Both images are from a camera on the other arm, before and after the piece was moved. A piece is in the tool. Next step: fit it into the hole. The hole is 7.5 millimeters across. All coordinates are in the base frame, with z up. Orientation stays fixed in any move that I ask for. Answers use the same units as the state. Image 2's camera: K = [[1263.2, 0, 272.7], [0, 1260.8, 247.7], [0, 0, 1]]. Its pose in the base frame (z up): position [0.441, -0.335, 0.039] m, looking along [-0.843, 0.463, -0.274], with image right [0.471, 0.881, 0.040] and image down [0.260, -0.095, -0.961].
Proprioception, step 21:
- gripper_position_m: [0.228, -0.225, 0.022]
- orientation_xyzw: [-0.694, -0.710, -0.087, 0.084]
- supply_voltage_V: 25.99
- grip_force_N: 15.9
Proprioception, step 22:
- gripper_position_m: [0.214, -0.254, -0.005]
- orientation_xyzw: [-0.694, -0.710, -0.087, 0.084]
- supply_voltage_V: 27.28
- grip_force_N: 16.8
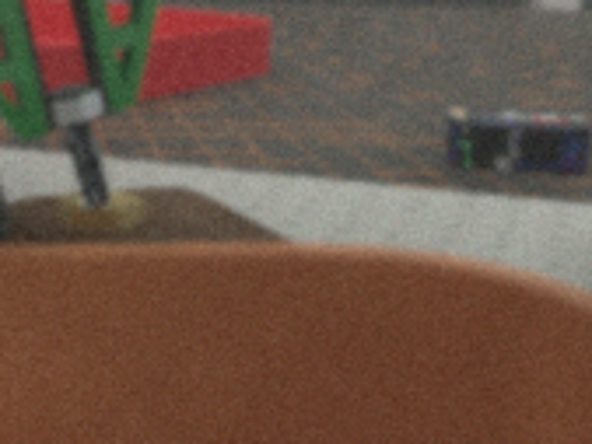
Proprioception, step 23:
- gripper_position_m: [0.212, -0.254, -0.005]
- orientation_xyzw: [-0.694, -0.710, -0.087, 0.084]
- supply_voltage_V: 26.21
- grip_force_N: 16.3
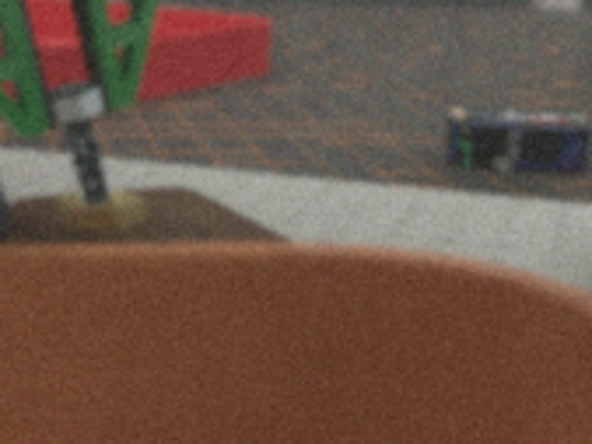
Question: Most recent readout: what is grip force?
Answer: 16.3 N
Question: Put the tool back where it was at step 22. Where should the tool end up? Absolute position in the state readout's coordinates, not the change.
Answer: [0.214, -0.254, -0.005]
